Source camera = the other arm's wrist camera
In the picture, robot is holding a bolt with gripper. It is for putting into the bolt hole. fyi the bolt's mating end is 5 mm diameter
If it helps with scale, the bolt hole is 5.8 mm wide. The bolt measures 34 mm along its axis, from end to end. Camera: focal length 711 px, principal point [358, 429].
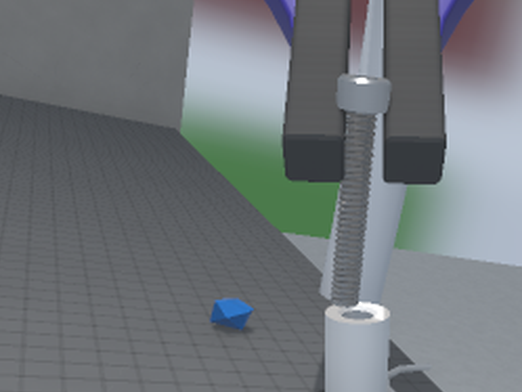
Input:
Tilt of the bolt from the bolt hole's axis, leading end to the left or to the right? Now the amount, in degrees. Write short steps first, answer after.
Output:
Leading end at [344, 302]
30 mm back along its center line: [362, 109]
If it were straight, that would be at [347, 108]
The difference has a component of 14.6 px to the right
At about 6.76 px/mm, that's 14.6 / 6.76 = 2.2 mm
Its back end leans asin(2.2 / 30) = 4° that way, so its leading end points to the left
Final answer: Left, 4 deg

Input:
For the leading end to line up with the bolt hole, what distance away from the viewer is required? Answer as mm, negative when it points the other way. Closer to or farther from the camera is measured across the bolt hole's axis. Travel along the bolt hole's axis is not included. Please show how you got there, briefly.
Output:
Leading end at [344, 302], bolt hole at [357, 312]
Gap along the axis ≈ 3.2 mm
Pushed straight in, it lands at [344, 321]
Its miss has a component of 8.8 px toward the viewer
Scale that way ≈ 1.95 px/mm
Offset = 8.8 / 1.95 = 4.5 mm
Final answer: 4.5

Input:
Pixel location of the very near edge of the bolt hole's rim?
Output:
[357, 318]

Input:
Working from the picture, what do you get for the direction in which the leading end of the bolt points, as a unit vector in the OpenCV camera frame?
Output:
[-0.10, 0.86, 0.50]
